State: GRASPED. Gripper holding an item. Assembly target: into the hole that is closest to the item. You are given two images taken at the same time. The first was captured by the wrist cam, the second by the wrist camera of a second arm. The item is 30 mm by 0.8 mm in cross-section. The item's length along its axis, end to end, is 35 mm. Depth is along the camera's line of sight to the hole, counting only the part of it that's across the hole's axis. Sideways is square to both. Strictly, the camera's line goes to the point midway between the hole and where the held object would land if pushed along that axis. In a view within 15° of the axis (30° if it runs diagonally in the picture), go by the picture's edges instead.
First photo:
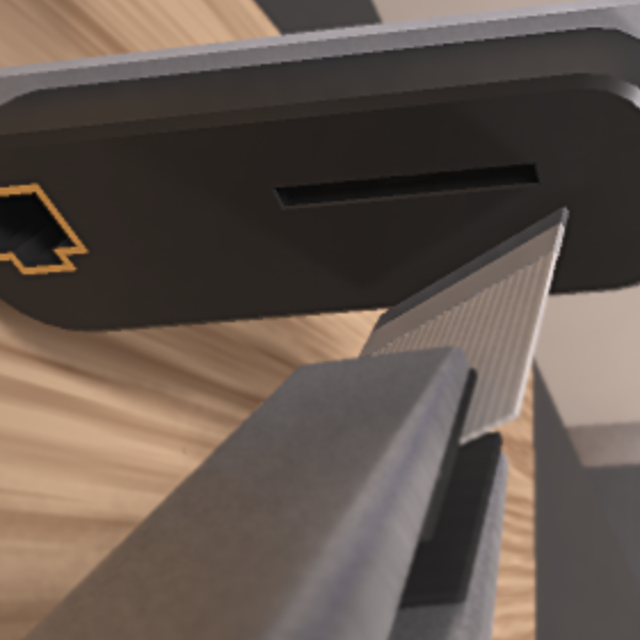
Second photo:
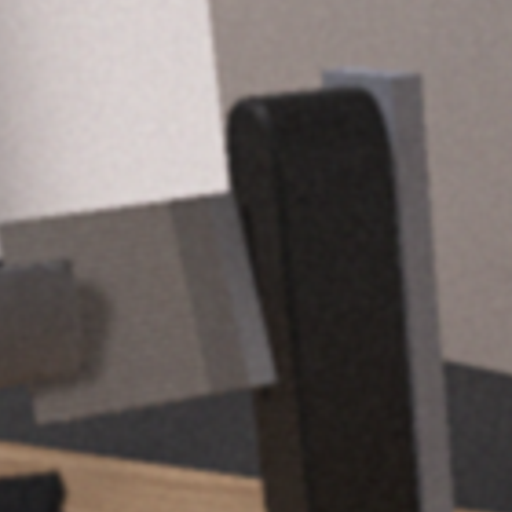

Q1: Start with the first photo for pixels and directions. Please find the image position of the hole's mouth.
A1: x=405, y=186
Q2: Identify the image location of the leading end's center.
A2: x=468, y=266
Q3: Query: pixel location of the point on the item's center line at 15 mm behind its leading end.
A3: x=439, y=339
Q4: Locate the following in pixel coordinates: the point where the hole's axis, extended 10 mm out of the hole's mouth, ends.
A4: x=380, y=228
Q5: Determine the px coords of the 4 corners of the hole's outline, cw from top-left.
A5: x=274, y=190, x=533, y=165, x=537, y=183, x=283, y=207
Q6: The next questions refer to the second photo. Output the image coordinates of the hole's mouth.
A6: x=257, y=308
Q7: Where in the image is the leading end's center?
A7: x=253, y=285
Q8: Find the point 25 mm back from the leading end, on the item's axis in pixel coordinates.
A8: x=88, y=312
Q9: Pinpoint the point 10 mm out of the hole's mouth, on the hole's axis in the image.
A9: x=195, y=317
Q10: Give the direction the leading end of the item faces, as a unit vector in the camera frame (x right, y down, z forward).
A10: [0.93, -0.18, 0.32]
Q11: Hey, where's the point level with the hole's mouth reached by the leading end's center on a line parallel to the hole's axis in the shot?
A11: x=271, y=283
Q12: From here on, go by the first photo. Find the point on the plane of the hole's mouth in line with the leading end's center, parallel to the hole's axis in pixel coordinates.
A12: x=473, y=254
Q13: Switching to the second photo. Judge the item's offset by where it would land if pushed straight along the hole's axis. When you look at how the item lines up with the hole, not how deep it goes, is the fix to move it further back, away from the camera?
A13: Yes
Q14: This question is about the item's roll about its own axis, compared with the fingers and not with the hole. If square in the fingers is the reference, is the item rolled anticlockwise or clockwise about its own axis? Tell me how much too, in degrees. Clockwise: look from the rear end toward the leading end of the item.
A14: Anticlockwise, 23°
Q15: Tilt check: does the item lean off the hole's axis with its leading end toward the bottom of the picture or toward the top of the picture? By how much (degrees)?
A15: 0°
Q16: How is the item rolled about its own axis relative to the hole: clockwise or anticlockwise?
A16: Anticlockwise
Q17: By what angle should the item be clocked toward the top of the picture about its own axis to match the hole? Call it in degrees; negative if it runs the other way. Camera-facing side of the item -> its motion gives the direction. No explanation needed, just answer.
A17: -25
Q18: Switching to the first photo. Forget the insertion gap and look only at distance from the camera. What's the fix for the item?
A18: Move it toward the camera.
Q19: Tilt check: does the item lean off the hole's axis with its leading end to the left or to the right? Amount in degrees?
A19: Right, 1°
